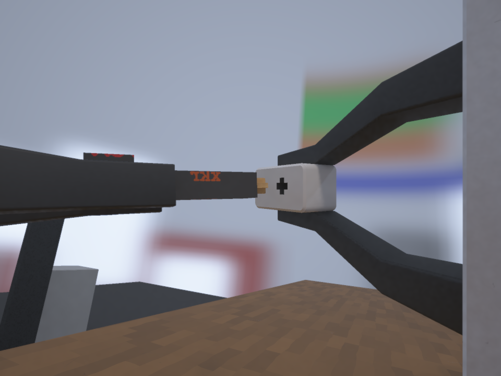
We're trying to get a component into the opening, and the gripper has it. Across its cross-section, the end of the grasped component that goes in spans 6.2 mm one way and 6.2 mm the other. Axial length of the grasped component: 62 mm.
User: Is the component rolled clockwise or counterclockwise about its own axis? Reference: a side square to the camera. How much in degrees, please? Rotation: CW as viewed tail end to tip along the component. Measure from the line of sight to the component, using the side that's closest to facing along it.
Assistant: Counterclockwise, 4°

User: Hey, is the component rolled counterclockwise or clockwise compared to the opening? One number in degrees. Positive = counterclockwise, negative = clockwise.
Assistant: 4

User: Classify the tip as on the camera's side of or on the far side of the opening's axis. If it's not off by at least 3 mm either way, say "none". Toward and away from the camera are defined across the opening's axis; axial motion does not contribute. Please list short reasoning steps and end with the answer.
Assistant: Tip at [264, 185], opening at [281, 186]
Gap along the axis ≈ 8.9 mm
Pushed straight in, it lands at [281, 186]
Its miss has a component of 0.5 px away from the camera
Scale that way ≈ 1.53 px/mm
Offset = 0.5 / 1.53 = 0.3 mm
Final answer: none

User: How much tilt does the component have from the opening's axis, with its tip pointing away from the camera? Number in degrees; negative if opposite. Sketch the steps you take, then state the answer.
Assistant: If it were straight, the component would be seen about 54° from end-on
It's seen about 60° from end-on
Its tail end leans 60 - 54 = 6° away from the camera, so its tip points towards the camera
Final answer: -6

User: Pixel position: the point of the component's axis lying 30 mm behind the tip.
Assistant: [190, 186]

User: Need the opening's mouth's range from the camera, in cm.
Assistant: 11.7 cm

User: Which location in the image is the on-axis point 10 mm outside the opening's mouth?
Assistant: [262, 186]

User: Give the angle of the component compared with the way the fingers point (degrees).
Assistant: 0°

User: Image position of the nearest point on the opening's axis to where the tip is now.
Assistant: [264, 186]
